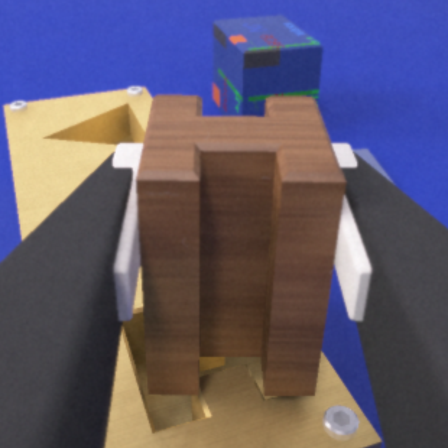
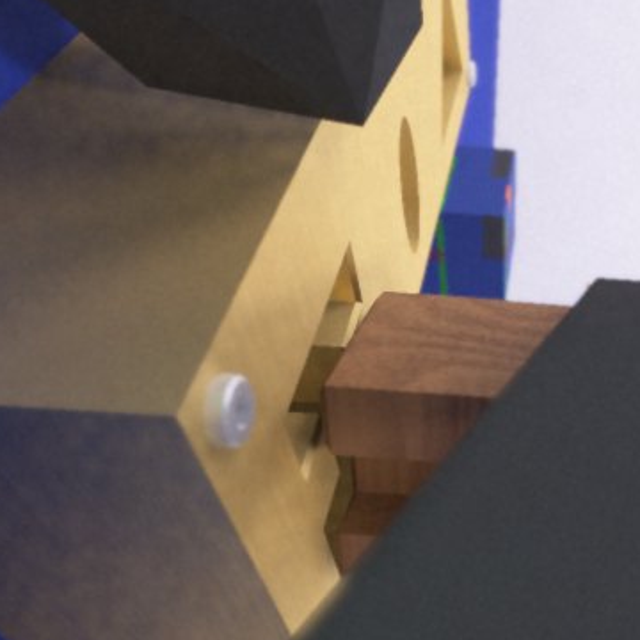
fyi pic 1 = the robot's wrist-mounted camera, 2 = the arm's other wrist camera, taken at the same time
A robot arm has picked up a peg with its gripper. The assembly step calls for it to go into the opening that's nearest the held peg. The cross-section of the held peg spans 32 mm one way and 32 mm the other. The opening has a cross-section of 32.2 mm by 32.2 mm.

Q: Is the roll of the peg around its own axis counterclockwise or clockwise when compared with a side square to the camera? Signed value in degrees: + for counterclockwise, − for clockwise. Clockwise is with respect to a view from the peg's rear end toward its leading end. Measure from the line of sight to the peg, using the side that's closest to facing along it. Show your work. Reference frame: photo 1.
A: Across its leading end, its midline runs from [159, 337] to [298, 339]
Square to the camera, that would run from [160, 335] to [299, 341]
So it's rolled about 3° counterclockwise
Final answer: 3
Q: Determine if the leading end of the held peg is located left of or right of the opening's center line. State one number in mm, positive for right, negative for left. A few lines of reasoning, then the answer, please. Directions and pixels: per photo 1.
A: Leading end at [229, 338], opening at [209, 346]
Gap along the axis ≈ 1.4 mm
Pushed straight in, it lands at [229, 343]
Its miss has a component of 19.9 px right
Scale that way ≈ 4.64 px/mm
Offset = 19.9 / 4.64 = 4.3 mm
Final answer: 4.3
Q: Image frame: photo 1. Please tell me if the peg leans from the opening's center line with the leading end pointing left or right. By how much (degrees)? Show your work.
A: Leading end at [229, 338]
30 mm back along its center line: [233, 223]
If it were straight, that would be at [231, 223]
The difference has a component of 2.0 px right
At about 5.27 px/mm, that's 2.0 / 5.27 = 0.4 mm
Its rear end leans asin(0.4 / 30) = 1° that way, so its leading end points left
Final answer: left, 1°
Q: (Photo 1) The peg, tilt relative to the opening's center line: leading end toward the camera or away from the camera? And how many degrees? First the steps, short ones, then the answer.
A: Leading end at [229, 338]
30 mm back along its center line: [233, 223]
If it were straight, that would be at [231, 223]
The difference has a component of 0.5 px away from the camera
At about 3.01 px/mm, that's 0.5 / 3.01 = 0.2 mm
Its rear end leans asin(0.2 / 30) = 0° that way
Final answer: 0°
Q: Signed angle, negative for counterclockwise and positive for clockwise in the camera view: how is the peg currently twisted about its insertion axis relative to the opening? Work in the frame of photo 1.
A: 19°
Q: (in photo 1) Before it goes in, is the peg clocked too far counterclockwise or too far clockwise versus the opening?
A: clockwise
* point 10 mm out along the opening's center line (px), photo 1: [209, 311]
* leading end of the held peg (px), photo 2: [358, 432]
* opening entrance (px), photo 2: [344, 409]
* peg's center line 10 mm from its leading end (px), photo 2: [426, 436]
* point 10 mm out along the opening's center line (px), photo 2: [414, 413]
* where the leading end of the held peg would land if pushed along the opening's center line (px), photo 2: [348, 431]
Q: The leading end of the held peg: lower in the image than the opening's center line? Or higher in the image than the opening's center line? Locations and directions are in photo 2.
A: lower
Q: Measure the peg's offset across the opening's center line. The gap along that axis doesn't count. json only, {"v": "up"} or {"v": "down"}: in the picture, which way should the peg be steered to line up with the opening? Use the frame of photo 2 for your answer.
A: {"v": "up"}
